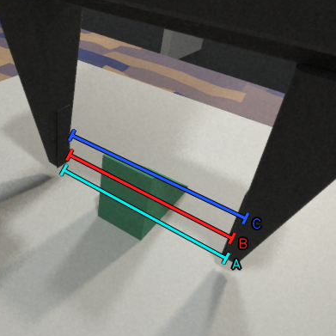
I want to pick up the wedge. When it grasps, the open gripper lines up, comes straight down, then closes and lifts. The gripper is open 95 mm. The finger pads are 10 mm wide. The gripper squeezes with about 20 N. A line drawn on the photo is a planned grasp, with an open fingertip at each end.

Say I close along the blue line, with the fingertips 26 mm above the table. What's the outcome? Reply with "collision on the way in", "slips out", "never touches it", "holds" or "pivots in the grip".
holds
